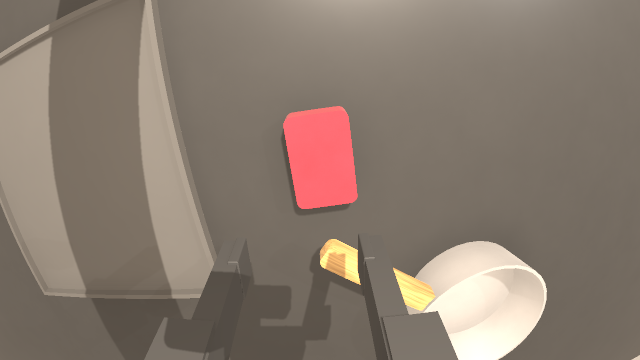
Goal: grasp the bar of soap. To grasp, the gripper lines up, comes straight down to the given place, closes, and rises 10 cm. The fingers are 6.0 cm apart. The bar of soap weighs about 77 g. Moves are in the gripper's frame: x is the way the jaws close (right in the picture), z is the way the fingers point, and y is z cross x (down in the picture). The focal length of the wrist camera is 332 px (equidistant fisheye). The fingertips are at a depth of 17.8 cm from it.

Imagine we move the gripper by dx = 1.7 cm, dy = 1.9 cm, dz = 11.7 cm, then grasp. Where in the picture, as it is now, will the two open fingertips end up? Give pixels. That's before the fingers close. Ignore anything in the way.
(292, 198) and (360, 195)

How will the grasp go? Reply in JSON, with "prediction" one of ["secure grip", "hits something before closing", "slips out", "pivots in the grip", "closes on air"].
{"prediction": "secure grip"}
